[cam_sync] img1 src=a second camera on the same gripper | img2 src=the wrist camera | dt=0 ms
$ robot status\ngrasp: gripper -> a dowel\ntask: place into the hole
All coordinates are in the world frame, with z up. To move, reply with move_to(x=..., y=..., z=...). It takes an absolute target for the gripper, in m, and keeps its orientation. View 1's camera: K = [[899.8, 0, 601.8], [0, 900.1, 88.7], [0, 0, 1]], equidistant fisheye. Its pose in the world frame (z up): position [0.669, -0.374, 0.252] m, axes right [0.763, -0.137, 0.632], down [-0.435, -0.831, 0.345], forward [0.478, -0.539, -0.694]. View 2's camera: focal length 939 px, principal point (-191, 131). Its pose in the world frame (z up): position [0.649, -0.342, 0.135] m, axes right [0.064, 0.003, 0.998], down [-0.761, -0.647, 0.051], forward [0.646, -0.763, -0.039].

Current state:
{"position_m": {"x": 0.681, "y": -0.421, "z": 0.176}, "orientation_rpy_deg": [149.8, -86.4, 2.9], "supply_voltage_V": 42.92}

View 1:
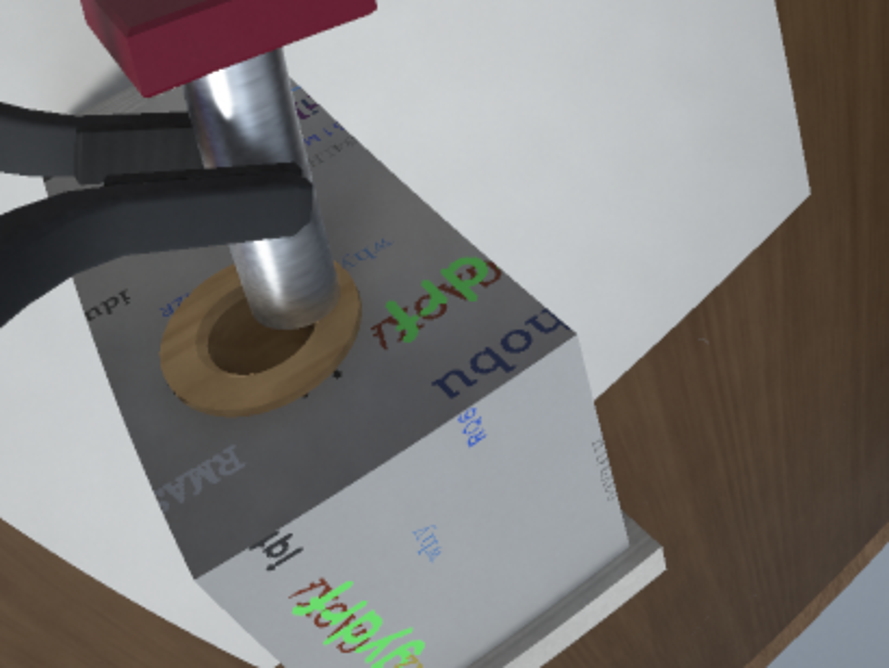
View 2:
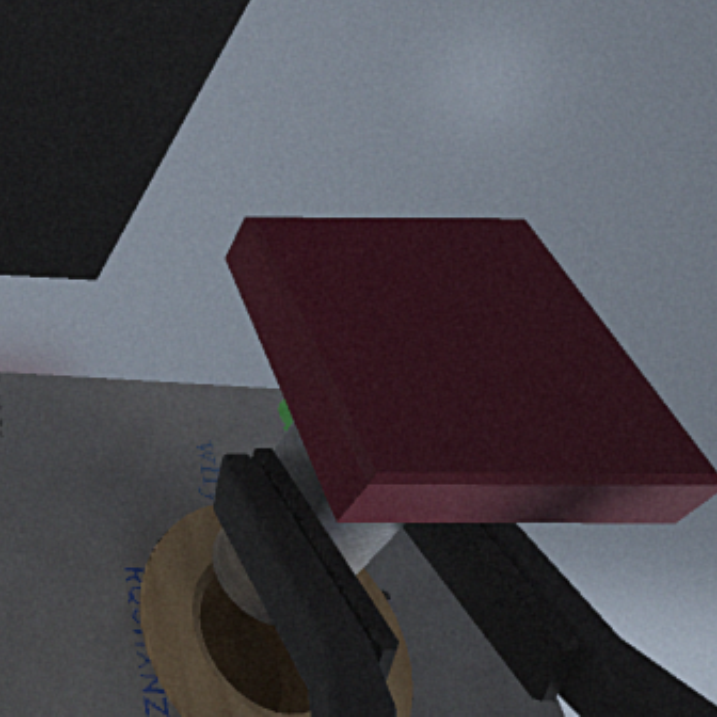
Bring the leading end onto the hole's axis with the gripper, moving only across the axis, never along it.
move_to(x=0.676, y=-0.421, z=0.176)
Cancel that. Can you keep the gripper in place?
move_to(x=0.681, y=-0.421, z=0.176)
